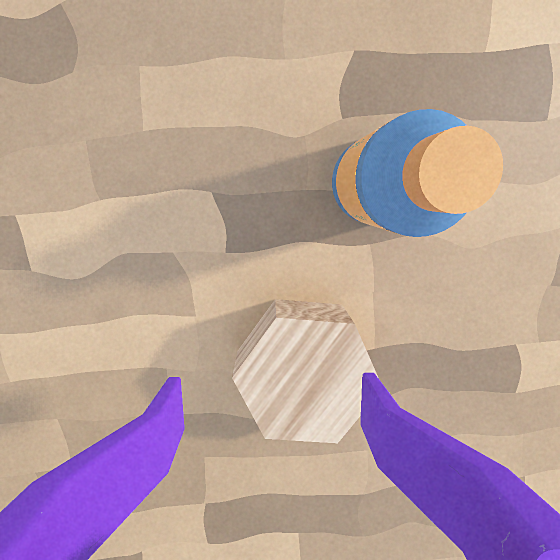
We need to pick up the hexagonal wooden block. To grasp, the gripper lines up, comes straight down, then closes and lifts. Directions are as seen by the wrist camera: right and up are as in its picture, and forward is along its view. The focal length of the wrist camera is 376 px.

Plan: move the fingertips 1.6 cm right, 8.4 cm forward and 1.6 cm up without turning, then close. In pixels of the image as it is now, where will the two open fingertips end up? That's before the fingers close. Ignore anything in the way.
(246, 331) and (358, 329)

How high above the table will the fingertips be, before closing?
2.0 cm

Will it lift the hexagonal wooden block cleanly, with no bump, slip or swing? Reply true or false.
false
